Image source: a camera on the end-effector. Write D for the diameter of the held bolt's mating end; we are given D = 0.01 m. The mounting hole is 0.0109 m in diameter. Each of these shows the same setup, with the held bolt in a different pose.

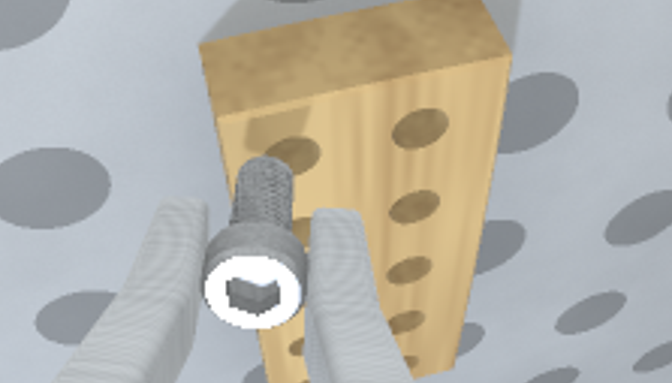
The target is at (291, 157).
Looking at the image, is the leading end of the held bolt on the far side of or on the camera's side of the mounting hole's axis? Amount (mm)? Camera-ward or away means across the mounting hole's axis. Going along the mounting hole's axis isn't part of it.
4.1 mm to the camera's side
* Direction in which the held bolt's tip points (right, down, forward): [0.11, -0.62, 0.78]

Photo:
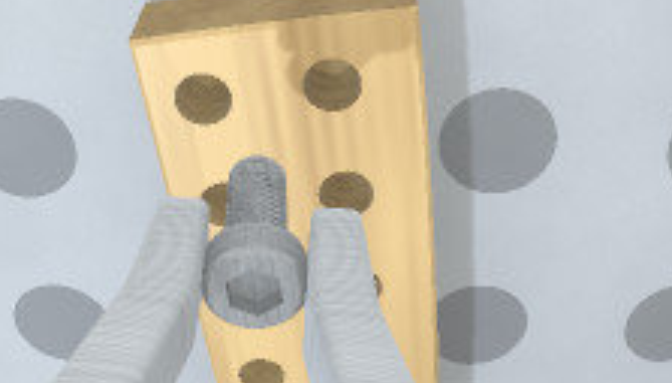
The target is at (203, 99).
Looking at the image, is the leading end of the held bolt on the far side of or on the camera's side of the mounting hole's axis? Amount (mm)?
2.5 mm to the far side
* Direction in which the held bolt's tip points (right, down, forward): [0.06, -0.62, 0.78]

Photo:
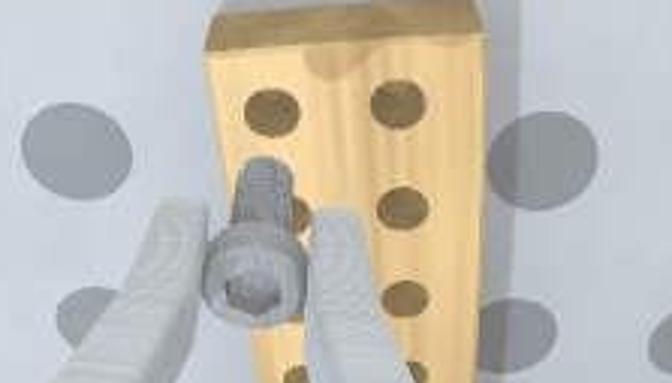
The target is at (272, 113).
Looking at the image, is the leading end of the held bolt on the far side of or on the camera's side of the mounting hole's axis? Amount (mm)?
0.0 mm
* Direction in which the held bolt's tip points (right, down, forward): [0.11, -0.62, 0.78]

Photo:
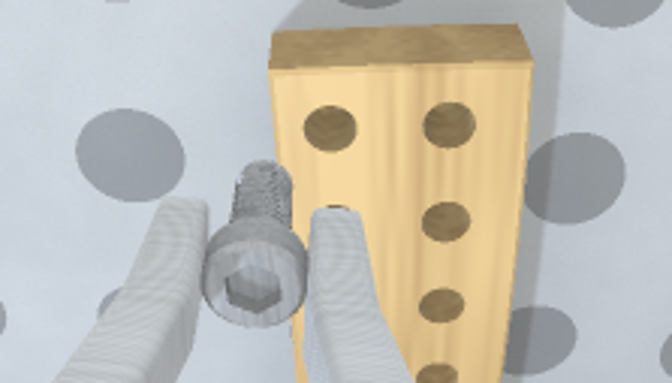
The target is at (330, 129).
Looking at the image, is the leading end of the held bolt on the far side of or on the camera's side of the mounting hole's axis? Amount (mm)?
6.3 mm to the camera's side
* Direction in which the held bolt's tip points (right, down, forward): [0.11, -0.57, 0.81]

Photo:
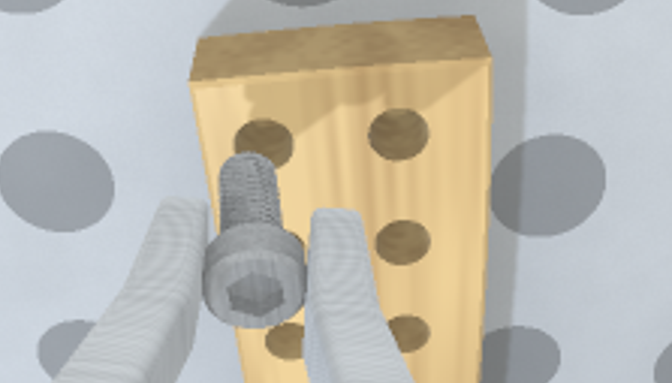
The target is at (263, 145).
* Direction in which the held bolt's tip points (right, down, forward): [0.00, -0.65, 0.76]

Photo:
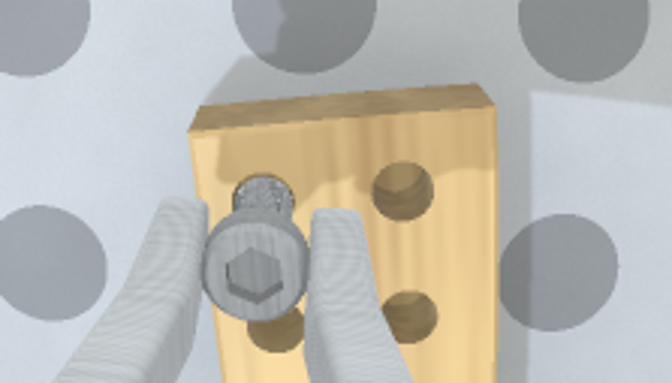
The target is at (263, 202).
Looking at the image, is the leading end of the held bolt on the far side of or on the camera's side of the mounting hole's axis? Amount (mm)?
0.1 mm to the camera's side
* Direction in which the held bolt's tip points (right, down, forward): [0.11, -0.41, 0.91]

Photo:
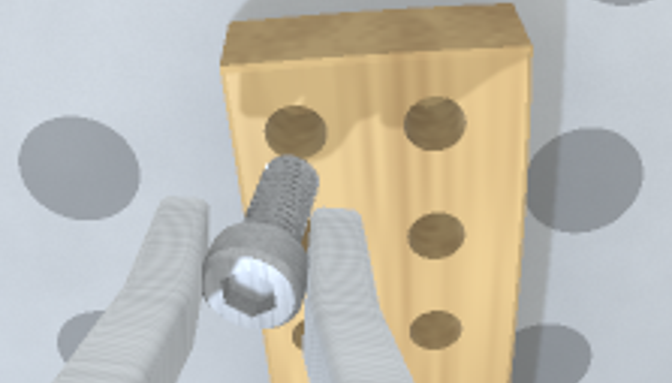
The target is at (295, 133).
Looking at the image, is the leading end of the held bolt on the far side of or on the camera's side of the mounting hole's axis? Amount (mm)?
4.6 mm to the far side
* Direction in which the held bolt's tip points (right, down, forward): [0.28, -0.62, 0.73]

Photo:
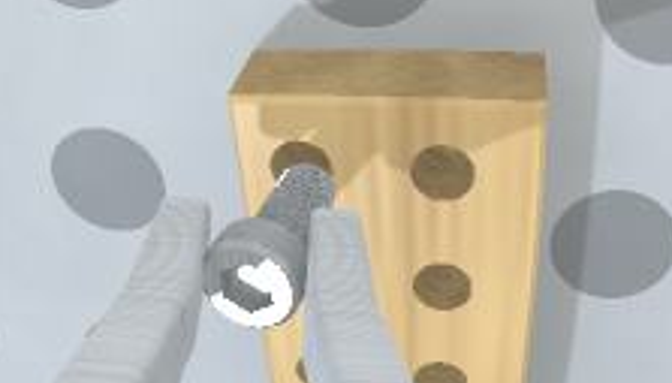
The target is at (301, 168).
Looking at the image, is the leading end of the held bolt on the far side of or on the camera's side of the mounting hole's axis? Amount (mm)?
1.3 mm to the far side
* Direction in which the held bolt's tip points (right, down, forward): [0.39, -0.55, 0.74]
